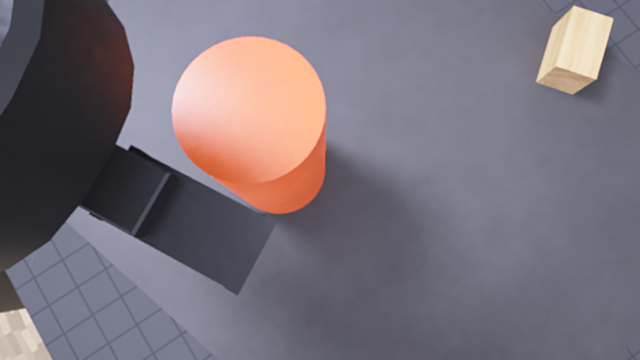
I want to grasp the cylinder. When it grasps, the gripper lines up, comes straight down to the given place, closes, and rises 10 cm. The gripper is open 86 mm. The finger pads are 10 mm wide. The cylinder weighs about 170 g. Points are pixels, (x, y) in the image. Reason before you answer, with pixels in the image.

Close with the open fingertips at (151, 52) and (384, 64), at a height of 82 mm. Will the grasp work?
Way in: clear.
The fingers overlap it by 17 mm from their tips.
They meet a corner or a slope.
That's too steep for friction to hold.
Answer: No.
